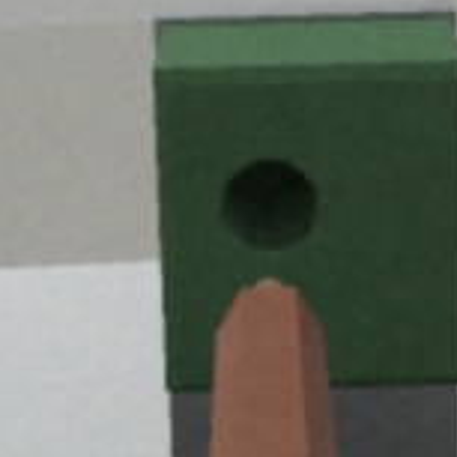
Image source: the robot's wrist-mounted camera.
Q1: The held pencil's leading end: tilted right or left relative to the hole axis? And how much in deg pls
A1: 0.0°

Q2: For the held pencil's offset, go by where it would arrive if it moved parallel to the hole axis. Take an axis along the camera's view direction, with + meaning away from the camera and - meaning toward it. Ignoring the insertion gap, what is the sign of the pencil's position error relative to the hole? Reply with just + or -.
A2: +

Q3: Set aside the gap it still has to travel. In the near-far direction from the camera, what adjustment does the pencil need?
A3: Move it nearer the camera.

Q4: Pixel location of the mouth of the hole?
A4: [270, 207]

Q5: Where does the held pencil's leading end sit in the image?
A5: [268, 281]

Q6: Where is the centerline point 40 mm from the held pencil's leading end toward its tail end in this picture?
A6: [272, 419]

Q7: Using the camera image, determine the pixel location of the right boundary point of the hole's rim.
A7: [317, 205]

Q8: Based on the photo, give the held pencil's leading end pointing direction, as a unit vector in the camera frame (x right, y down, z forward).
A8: [-0.01, -0.20, 0.98]

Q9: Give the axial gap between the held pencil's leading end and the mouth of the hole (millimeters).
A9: 19.7 mm

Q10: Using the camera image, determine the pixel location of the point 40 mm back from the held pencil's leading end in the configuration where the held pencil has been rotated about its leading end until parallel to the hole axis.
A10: [272, 419]

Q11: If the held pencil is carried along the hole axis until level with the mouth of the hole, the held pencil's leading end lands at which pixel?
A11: [267, 231]
